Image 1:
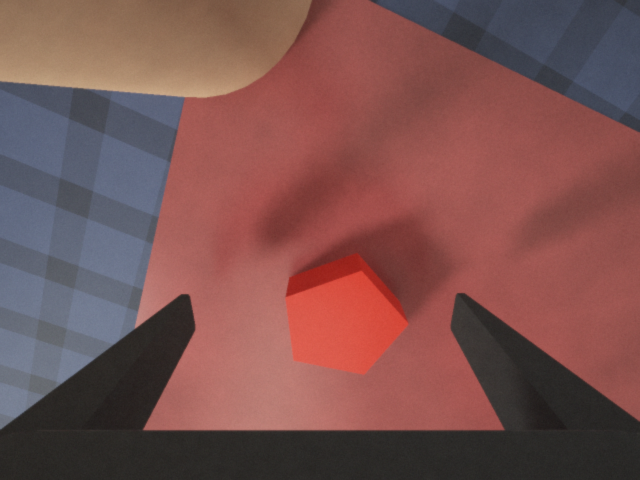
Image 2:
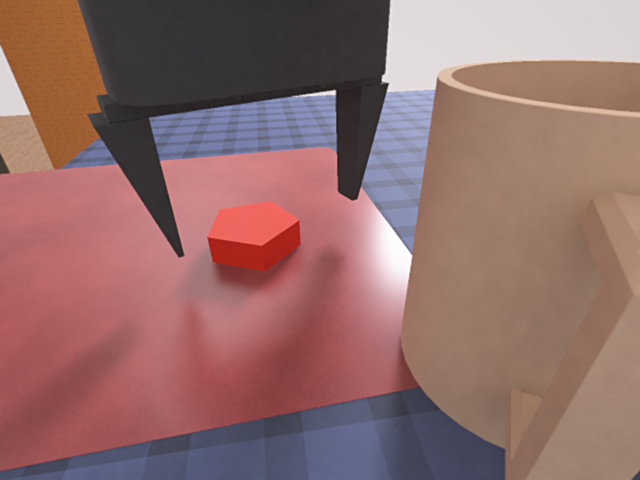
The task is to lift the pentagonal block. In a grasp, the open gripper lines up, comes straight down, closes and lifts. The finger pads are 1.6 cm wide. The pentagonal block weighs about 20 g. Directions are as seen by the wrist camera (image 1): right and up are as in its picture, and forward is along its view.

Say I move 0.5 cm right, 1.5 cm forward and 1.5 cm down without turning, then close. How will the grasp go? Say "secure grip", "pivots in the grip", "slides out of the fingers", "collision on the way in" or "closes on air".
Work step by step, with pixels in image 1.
Open fingertips: (220, 339) and (451, 339)
Their height above the table: 1.0 cm
Way in: clear.
The fingers overlap it by 0.6 cm from their tips.
Width at the pads: 4.2 cm
Once gripped, the pads press on it about 20° from head-on.
Weight: about 20 g
Center of mass: (341, 315), 1.0 cm horizontally from the middle of where it's gripped
The pads can hold that.
Answer: secure grip

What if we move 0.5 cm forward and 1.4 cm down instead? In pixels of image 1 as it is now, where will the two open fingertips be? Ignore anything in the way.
(198, 345) and (447, 344)
